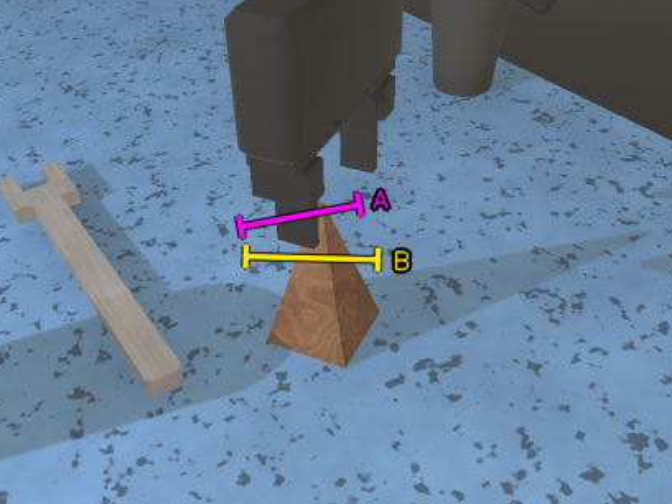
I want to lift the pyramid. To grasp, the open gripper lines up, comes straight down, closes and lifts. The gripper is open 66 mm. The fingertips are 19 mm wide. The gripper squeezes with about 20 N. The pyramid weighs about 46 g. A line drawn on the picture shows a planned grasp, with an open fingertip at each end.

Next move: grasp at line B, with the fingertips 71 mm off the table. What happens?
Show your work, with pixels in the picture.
Open fingertips: (245, 256) and (377, 259)
Way in: clear.
Between the pads: nothing. They close 7 mm to the side of it.
Answer: The fingers miss it, and close on air.
